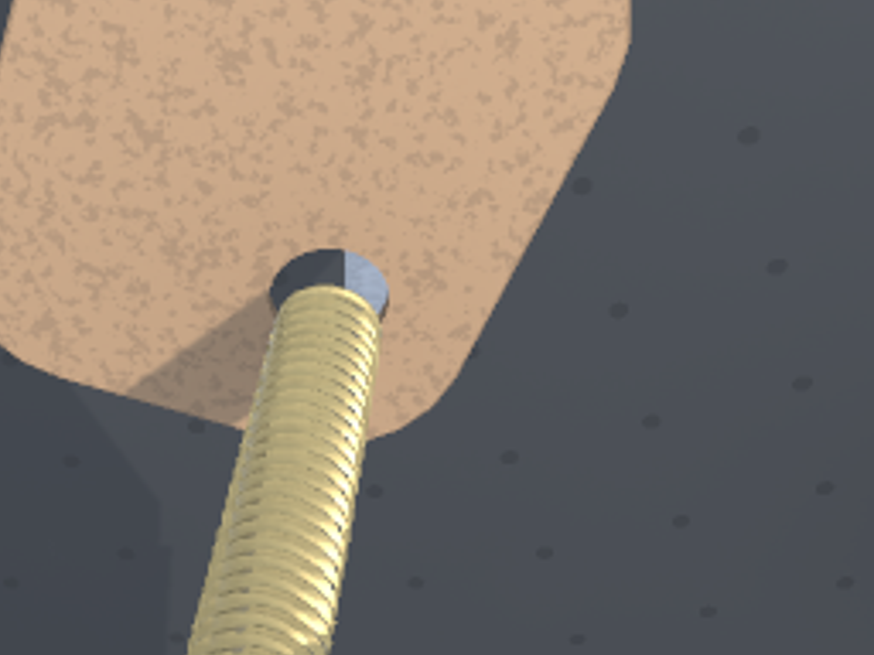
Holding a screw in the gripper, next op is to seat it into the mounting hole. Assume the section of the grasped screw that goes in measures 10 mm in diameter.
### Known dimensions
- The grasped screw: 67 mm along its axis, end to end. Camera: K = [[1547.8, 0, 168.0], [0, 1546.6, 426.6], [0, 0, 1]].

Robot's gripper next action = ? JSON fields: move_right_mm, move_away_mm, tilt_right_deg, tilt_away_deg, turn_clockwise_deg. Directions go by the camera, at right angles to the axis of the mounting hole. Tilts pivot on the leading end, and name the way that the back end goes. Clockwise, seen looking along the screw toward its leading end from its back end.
{"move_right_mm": 0.0, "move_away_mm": 0.2, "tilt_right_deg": 7, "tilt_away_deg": 2, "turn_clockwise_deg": 0}

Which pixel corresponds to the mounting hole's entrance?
(328, 299)

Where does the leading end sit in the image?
(328, 327)

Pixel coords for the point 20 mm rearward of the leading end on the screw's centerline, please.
(298, 467)

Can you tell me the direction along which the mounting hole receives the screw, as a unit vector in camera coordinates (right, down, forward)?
[0.08, -0.64, 0.77]

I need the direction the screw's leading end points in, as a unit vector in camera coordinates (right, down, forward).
[0.20, -0.61, 0.77]

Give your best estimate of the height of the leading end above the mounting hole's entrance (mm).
4.9

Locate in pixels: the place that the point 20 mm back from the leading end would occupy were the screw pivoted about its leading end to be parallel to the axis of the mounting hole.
(328, 474)
